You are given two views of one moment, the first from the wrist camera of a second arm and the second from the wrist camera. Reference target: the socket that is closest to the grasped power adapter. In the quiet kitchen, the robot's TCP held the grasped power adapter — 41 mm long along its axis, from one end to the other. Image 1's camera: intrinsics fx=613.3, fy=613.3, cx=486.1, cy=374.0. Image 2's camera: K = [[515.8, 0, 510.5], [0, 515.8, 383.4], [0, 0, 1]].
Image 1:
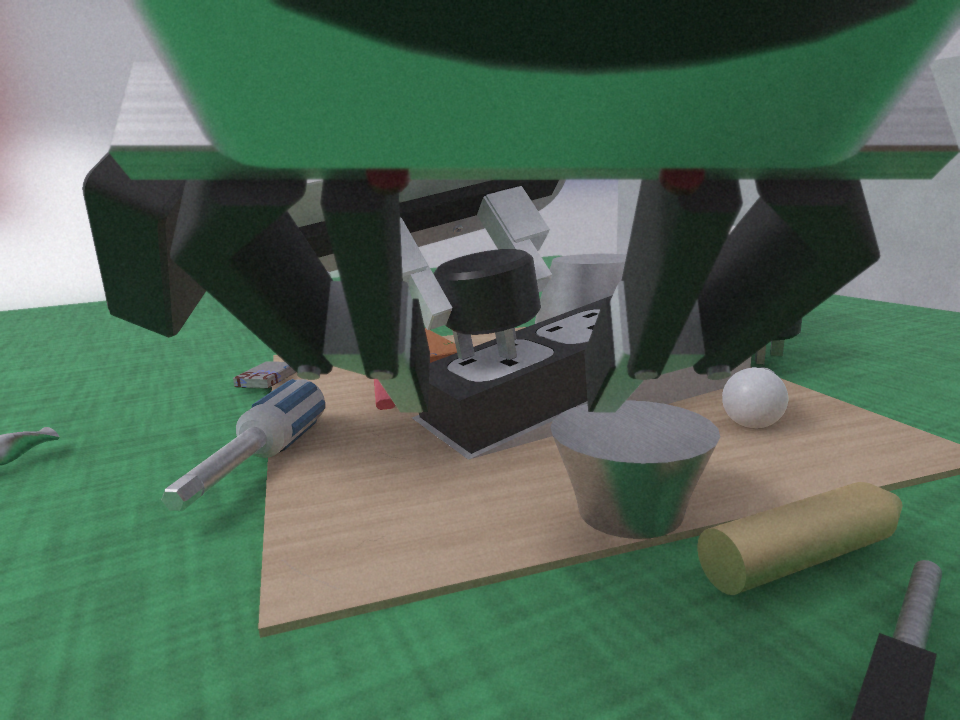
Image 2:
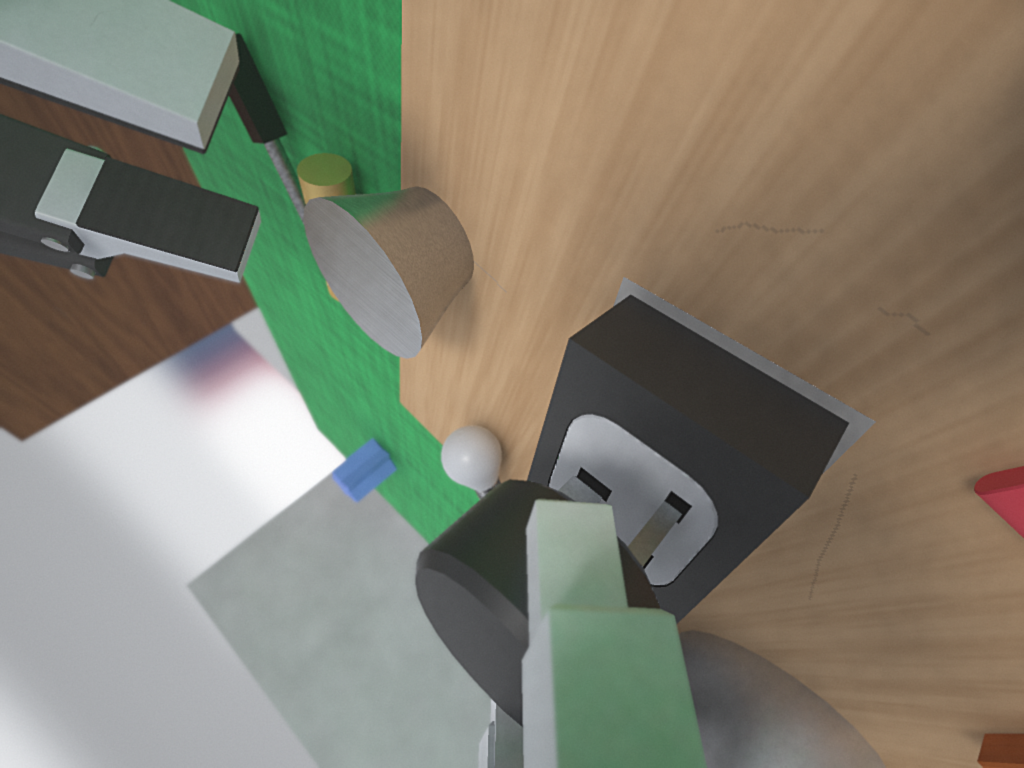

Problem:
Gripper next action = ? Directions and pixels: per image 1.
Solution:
It's lined up and straight, so push it straight in.

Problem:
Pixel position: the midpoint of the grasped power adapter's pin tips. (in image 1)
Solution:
[499, 353]

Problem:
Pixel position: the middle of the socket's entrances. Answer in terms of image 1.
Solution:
[499, 358]

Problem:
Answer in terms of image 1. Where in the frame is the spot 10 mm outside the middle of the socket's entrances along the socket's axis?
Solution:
[495, 336]

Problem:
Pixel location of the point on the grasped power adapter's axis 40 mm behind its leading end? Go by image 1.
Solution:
[481, 262]

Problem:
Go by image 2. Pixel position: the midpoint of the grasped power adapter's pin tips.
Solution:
[613, 511]

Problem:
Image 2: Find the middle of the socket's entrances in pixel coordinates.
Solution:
[620, 505]

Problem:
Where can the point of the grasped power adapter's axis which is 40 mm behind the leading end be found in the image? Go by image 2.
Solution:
[490, 651]

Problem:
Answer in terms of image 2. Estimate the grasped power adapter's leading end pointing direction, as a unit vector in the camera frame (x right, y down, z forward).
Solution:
[0.66, -0.47, 0.59]

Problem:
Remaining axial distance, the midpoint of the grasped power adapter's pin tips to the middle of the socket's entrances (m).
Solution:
0.0024 m

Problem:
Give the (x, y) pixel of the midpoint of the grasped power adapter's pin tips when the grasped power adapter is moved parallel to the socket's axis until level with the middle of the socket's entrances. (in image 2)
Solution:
[619, 504]

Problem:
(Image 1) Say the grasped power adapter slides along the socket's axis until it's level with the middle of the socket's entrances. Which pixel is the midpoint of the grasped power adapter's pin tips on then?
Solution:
[500, 358]
